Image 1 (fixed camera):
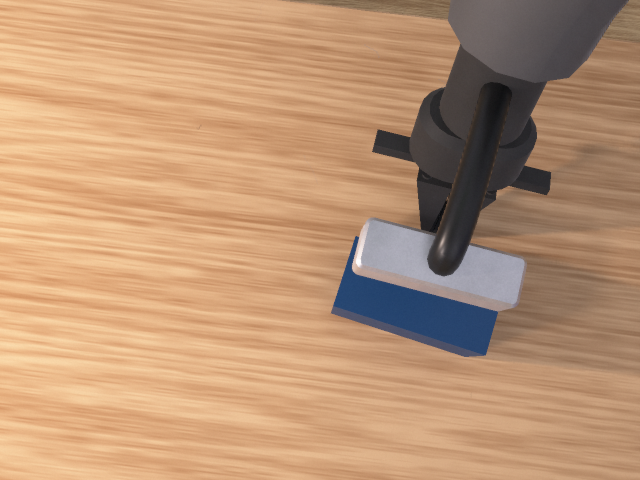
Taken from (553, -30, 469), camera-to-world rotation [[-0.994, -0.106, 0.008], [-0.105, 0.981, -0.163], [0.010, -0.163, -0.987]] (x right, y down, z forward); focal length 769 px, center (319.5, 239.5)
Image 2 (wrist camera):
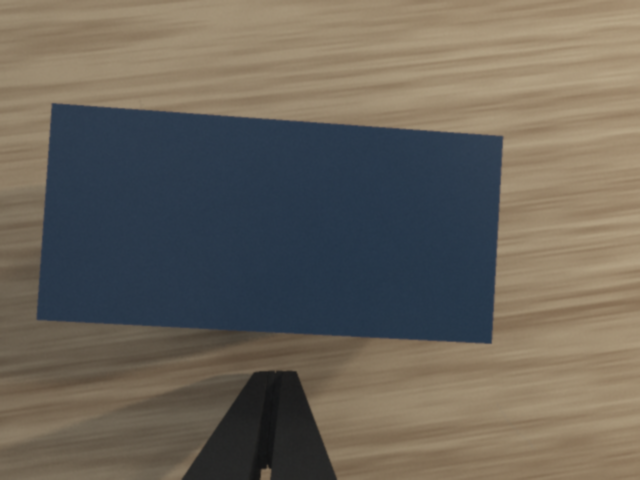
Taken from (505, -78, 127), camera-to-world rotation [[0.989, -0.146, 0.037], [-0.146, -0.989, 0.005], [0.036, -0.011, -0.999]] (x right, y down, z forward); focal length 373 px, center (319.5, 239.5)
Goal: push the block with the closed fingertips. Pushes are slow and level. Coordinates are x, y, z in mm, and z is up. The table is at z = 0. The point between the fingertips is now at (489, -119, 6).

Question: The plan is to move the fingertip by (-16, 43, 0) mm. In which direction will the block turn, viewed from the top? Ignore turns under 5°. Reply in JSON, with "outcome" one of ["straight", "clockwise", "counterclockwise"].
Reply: {"outcome": "clockwise"}

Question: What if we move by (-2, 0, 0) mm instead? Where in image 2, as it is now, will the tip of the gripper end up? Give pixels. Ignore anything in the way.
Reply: (270, 377)
